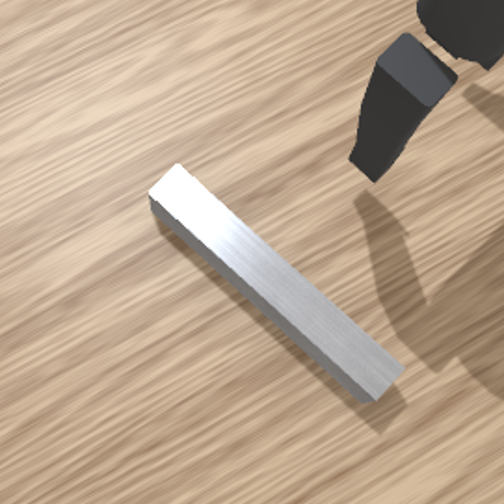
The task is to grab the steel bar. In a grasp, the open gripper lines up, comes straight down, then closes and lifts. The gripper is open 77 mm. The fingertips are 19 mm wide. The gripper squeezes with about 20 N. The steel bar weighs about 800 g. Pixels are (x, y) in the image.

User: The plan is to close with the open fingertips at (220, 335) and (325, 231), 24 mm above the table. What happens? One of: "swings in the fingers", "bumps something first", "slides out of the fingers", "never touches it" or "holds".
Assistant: holds
